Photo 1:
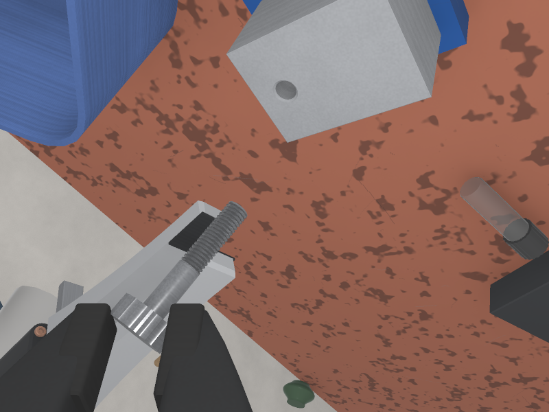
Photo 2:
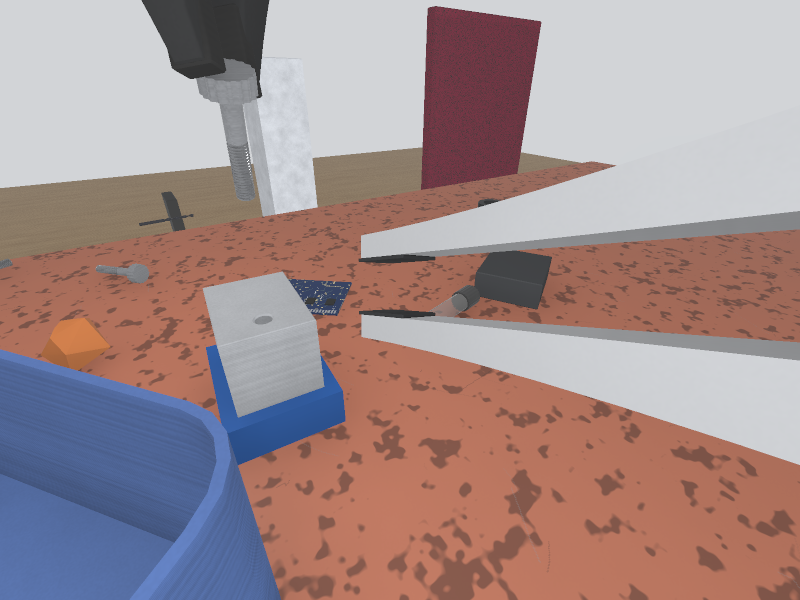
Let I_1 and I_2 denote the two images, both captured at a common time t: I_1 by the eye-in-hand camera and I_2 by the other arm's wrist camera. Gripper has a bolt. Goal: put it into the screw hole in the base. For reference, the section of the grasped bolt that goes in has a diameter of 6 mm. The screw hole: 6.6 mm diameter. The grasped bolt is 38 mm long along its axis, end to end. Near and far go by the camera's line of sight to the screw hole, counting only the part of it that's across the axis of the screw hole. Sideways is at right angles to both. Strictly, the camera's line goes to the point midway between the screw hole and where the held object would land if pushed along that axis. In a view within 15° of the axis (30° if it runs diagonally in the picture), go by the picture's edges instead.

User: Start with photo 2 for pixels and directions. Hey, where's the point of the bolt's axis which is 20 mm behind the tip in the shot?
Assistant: (236, 137)
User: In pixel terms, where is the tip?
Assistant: (246, 196)
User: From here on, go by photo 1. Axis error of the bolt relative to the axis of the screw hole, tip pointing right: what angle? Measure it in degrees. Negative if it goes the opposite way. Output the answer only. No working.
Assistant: +13.9
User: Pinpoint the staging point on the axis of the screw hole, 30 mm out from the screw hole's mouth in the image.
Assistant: (254, 156)
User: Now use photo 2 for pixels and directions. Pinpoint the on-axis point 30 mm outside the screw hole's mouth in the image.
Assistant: (248, 246)
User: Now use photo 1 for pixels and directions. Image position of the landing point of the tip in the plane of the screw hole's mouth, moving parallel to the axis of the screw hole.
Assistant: (289, 98)
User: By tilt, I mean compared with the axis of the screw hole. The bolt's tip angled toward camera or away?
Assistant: toward
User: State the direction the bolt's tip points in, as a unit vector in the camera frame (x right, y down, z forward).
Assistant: [0.57, -0.73, 0.38]
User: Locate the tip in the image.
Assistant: (238, 208)
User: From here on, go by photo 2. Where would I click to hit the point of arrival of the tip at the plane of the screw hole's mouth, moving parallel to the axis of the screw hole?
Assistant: (269, 317)
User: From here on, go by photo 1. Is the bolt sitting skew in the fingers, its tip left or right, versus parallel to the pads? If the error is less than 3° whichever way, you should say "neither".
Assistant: Right
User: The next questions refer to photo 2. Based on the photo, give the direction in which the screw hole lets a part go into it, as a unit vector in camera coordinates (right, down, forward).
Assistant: [-0.01, 0.86, 0.50]
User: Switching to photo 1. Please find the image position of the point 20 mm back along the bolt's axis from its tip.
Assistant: (186, 270)
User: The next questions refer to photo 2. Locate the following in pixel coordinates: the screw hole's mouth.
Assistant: (263, 318)
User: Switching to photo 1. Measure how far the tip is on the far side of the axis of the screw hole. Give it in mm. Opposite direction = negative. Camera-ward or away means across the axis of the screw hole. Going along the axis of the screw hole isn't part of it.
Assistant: +1.6
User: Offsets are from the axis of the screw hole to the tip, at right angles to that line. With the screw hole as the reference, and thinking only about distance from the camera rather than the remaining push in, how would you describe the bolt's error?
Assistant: Further from the camera than the target
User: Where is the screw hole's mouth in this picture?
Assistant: (285, 91)
